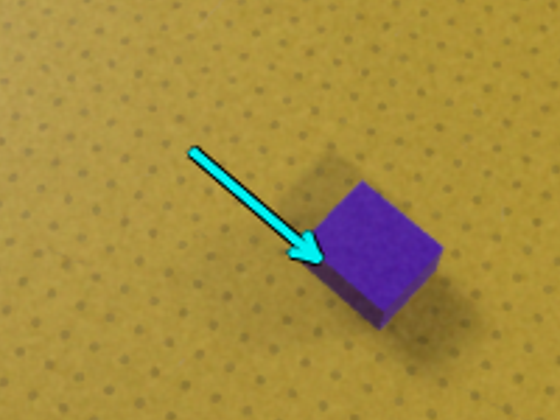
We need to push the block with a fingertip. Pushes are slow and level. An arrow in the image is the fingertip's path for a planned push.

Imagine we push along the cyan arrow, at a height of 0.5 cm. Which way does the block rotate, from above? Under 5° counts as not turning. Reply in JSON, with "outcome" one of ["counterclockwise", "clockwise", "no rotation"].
{"outcome": "counterclockwise"}
